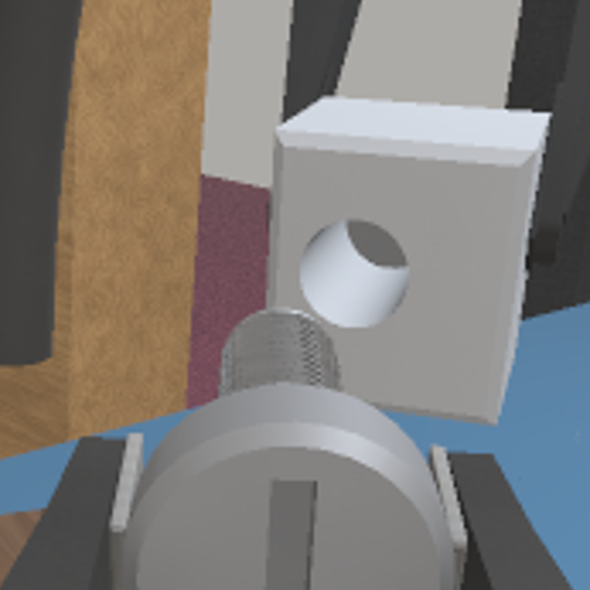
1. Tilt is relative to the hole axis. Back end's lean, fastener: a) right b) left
a
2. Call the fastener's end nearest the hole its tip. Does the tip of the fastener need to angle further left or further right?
Further right
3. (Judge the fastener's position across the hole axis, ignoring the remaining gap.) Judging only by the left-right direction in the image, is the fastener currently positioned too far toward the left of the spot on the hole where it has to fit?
Yes
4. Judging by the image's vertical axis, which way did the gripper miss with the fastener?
Down
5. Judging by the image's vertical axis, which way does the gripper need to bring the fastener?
Up
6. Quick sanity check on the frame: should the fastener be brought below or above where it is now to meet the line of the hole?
Above
